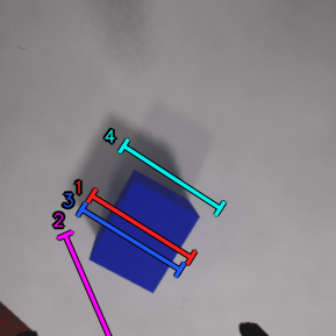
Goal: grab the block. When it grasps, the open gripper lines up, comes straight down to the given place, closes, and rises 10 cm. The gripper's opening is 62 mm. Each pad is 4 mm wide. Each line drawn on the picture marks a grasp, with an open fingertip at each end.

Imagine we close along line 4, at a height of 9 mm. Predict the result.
The fingers miss it, and close on air.
